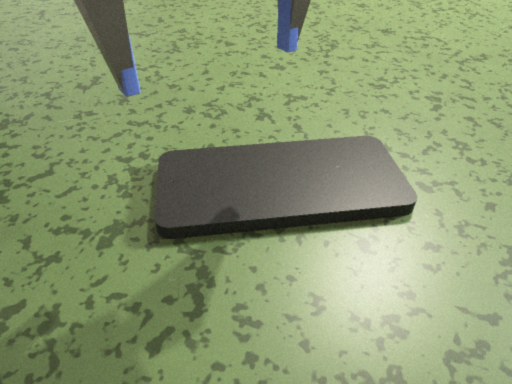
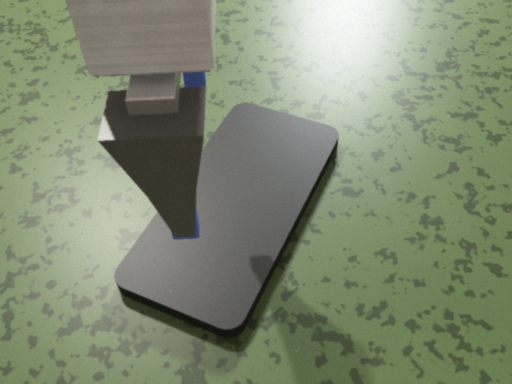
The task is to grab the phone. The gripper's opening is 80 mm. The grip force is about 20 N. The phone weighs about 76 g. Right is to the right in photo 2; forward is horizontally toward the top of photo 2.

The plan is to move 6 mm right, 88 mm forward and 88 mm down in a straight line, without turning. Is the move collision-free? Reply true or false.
false
